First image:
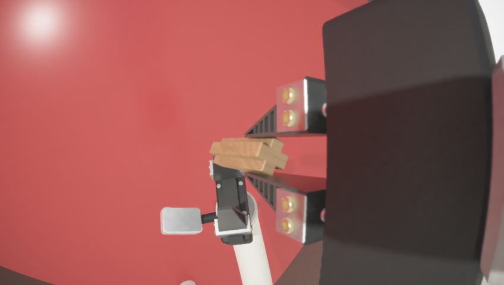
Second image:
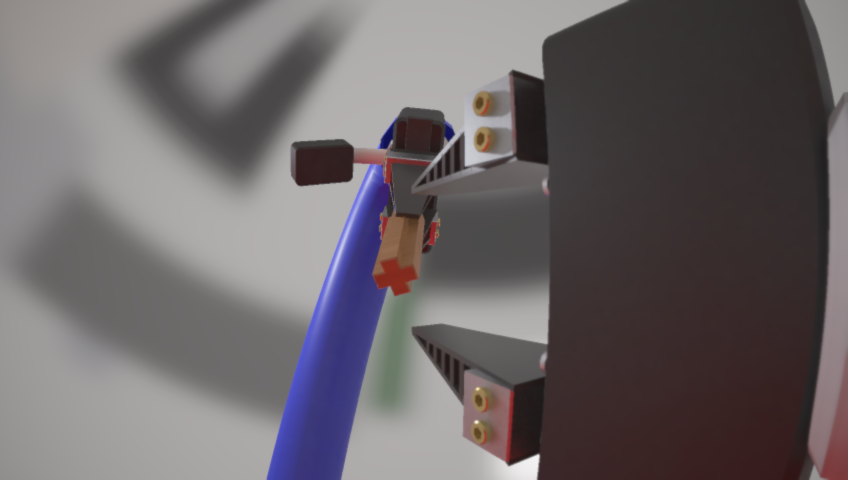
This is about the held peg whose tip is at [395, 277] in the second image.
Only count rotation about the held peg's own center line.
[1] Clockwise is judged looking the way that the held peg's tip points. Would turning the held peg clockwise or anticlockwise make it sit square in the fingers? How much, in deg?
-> 24 degrees anticlockwise
